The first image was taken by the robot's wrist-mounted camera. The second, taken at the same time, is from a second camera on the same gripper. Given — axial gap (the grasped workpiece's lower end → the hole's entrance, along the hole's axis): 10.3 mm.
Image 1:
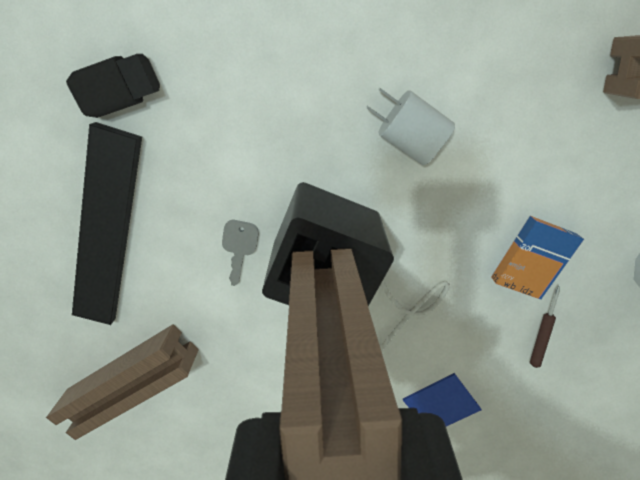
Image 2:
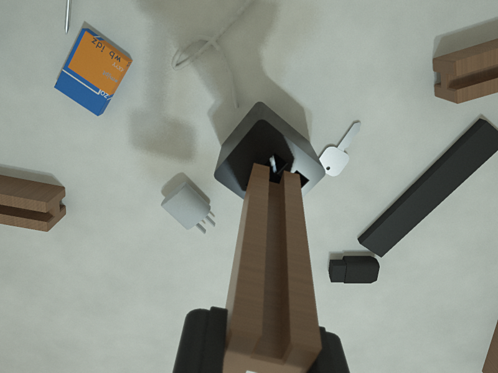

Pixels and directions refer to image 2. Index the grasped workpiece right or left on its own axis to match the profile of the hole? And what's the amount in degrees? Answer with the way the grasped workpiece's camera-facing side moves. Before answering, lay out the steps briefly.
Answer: Across its tip, its midline runs from [250, 182] to [290, 192]
Matched to the hole, that would run from [254, 175] to [286, 199]
So it's rolled about 25° left
Answer: right, 25°
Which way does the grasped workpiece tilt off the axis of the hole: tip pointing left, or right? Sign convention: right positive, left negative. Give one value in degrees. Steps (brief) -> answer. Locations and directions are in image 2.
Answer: Tip at [270, 187]
50 mm back along its center line: [268, 230]
If it were straight, that would be at [275, 225]
The difference has a component of 7.1 px left
At about 1.75 px/mm, that's 7.1 / 1.75 = 4.1 mm
Its rear end leans asin(4.1 / 50) = 5° that way, so its tip points right
Answer: 5
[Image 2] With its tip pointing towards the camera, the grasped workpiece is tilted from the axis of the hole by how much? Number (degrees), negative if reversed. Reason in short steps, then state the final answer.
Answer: If it were straight, the grasped workpiece would be seen about 26° from end-on
It's seen about 30° from end-on
Its rear end leans 30 - 26 = 4° away from the camera, so its tip points towards the camera
Answer: 4
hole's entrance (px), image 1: [313, 267]
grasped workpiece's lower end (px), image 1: [323, 276]
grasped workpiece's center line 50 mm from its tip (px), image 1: [328, 322]
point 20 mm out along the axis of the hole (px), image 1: [313, 285]
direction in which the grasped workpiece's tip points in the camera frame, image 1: [-0.03, -0.33, 0.94]
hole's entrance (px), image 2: [276, 183]
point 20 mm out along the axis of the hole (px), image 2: [279, 195]
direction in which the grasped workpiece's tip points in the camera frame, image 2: [0.08, -0.50, 0.86]
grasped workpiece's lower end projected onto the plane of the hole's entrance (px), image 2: [269, 181]
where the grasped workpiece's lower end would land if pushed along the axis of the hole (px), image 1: [323, 267]
